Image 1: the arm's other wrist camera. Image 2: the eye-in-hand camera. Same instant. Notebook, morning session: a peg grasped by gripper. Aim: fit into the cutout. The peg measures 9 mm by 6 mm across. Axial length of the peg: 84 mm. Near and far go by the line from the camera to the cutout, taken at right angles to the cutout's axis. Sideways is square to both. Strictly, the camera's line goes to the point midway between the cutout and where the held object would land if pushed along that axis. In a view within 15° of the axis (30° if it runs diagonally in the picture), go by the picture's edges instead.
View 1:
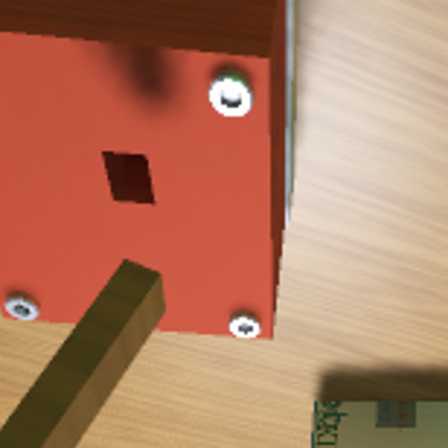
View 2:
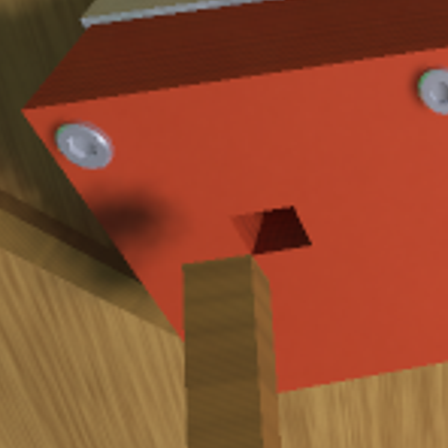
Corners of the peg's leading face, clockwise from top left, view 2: (182, 264), (251, 254), (269, 281), (204, 291)
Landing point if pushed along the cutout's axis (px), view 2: (252, 195)
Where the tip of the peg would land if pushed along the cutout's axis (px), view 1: (168, 182)
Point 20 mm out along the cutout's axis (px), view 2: (253, 299)
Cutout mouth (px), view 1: (129, 178)
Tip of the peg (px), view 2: (227, 272)

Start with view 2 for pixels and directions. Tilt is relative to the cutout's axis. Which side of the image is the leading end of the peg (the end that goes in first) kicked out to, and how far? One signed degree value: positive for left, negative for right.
13.4°

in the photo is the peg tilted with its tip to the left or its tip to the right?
left
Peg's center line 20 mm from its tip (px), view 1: (77, 384)
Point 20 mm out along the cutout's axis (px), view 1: (107, 267)
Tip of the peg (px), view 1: (146, 285)
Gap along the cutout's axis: 23 mm

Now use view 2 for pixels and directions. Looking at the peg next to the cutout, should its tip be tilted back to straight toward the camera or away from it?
Its tip should be tilted back away from the camera.

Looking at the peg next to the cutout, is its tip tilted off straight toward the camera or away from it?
Its tip is tilted off toward the camera.
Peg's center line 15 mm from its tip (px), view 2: (231, 360)

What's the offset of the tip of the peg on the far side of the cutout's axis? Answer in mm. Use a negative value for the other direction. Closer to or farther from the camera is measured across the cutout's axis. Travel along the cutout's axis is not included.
-5

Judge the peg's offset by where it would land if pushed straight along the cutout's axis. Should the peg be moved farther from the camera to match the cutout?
Yes
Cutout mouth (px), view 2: (271, 231)
